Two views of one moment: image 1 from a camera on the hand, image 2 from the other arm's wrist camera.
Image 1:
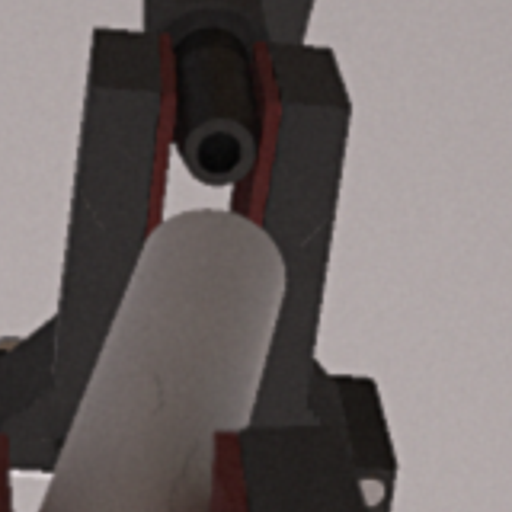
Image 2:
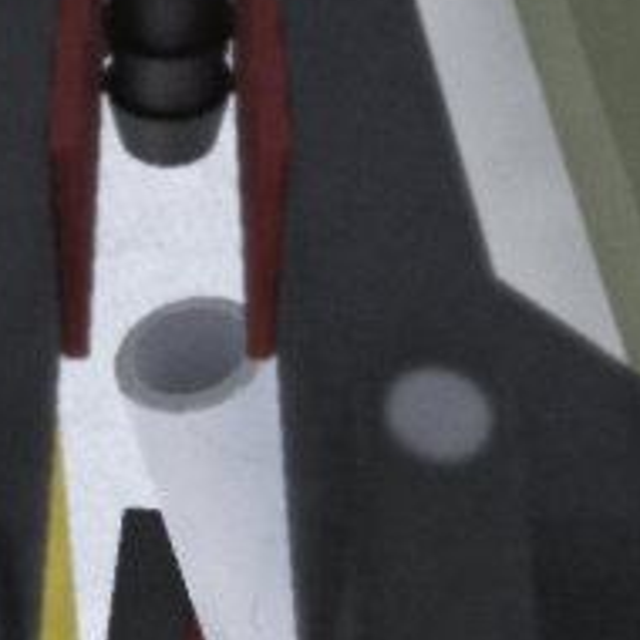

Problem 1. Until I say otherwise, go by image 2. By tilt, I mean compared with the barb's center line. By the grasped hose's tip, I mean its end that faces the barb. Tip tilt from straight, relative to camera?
6° away from the camera.

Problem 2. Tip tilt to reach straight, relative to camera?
6° toward the camera.

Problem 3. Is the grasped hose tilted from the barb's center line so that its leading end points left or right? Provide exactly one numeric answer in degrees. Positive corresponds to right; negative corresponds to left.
-13
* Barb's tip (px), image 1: [219, 153]
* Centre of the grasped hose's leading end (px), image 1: [212, 272]
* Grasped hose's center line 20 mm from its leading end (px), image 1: [170, 397]
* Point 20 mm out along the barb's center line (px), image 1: [229, 239]
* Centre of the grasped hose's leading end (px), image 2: [190, 349]
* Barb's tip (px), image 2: [168, 133]
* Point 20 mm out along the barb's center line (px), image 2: [168, 300]
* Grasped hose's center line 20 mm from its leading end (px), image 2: [234, 495]
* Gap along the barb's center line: 2.64 cm
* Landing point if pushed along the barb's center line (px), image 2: [192, 135]
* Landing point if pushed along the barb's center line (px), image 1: [201, 154]

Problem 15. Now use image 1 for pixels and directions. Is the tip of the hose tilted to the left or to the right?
The tip is tilted to the right.

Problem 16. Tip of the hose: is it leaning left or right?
Right.
